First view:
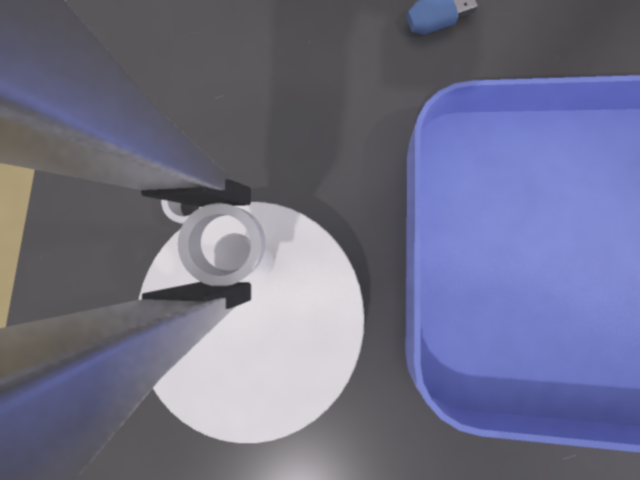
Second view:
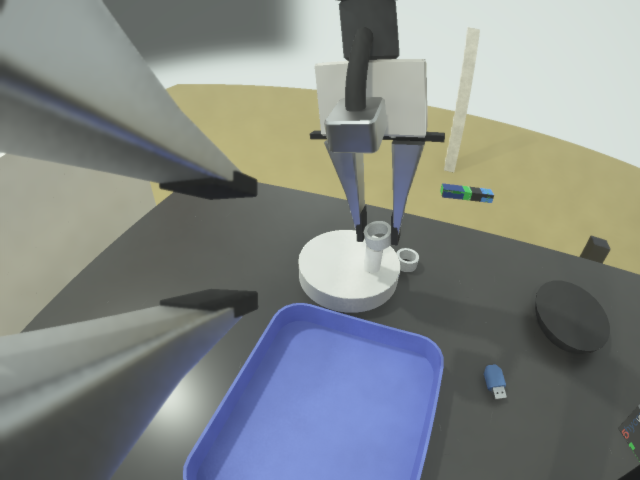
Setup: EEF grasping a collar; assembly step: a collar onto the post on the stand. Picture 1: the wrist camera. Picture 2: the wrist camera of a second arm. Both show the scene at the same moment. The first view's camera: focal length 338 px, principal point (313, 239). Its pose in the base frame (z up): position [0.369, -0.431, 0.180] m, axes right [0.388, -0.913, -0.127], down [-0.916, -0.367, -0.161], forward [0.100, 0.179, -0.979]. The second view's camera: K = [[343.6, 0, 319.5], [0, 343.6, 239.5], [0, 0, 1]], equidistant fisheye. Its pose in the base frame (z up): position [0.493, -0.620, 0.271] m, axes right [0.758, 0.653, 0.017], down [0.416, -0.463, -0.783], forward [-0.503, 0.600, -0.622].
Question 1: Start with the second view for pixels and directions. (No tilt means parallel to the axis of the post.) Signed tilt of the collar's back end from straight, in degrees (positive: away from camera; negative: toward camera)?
-8.4°
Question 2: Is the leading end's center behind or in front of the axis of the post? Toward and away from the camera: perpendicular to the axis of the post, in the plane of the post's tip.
in front
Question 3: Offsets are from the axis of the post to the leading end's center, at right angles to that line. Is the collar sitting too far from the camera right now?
No
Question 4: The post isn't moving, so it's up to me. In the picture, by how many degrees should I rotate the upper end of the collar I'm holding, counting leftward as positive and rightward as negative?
-12.3°
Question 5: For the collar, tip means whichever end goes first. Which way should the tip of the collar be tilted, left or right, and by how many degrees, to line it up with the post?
Left, 12.3 degrees
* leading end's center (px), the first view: (228, 243)
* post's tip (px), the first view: (232, 255)
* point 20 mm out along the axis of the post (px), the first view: (210, 248)
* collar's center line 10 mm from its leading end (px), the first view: (222, 244)
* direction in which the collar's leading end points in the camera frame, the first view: [-0.04, -0.04, 1.00]
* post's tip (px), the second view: (375, 245)
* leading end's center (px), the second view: (379, 240)
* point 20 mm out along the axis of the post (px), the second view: (377, 229)
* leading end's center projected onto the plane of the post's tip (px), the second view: (378, 247)
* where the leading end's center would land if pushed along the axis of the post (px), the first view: (236, 246)
